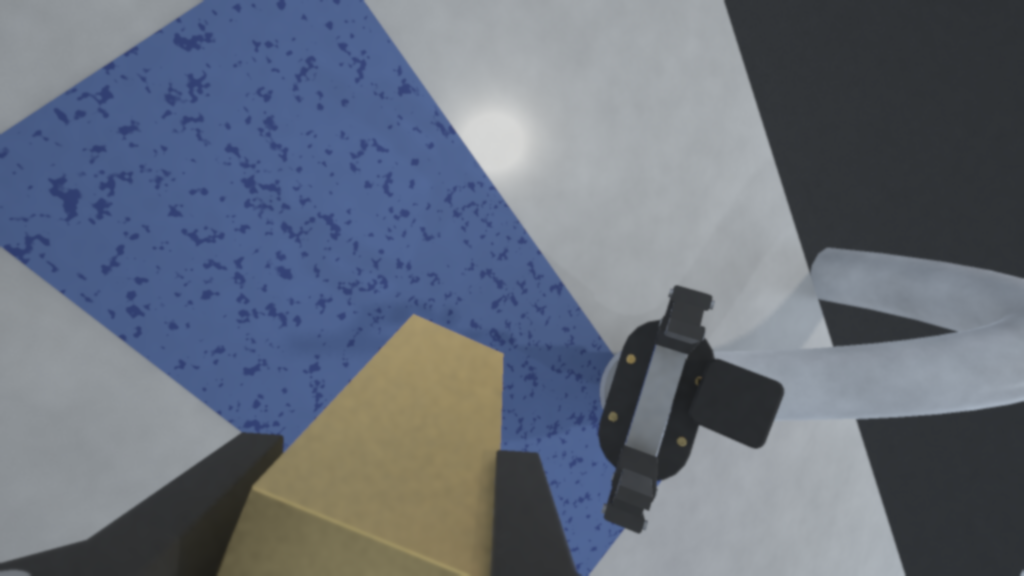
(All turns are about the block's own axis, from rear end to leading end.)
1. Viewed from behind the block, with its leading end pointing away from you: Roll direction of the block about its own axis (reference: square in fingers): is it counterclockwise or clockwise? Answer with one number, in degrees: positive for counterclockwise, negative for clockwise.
-20.1
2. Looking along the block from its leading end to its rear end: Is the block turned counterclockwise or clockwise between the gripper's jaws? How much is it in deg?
20.1 deg counterclockwise
